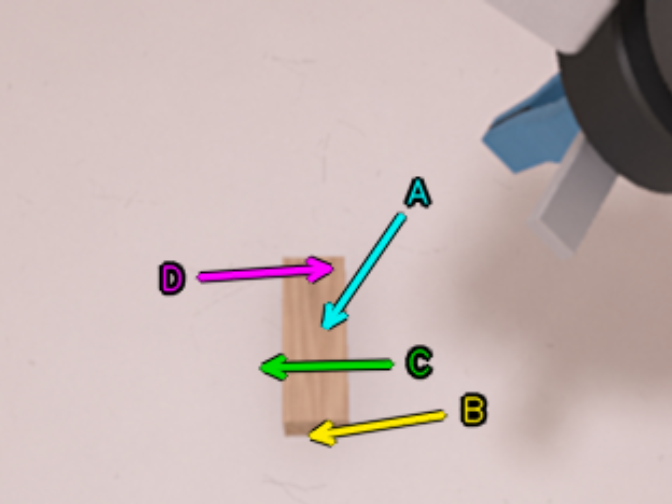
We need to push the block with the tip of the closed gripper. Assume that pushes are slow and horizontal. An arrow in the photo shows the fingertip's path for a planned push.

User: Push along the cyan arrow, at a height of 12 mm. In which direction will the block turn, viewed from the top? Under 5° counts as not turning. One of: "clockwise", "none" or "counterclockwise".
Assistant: counterclockwise
